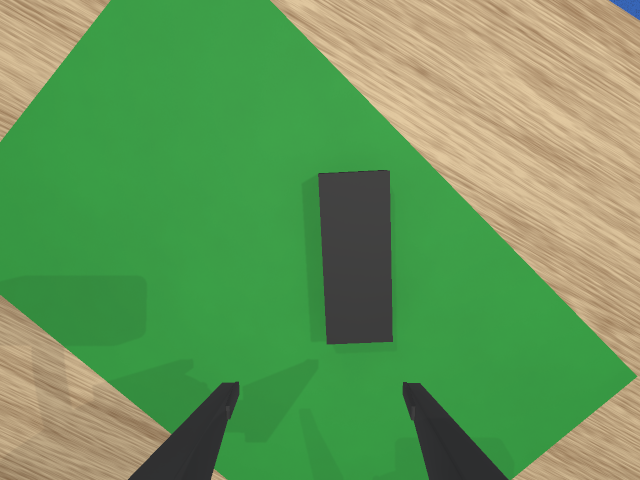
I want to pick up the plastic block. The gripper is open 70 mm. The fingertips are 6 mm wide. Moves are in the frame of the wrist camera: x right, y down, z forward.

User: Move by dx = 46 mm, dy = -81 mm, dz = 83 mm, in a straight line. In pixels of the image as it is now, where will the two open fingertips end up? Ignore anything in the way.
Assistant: (337, 212) and (448, 211)

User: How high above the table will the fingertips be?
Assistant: -6 mm

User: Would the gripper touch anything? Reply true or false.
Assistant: true
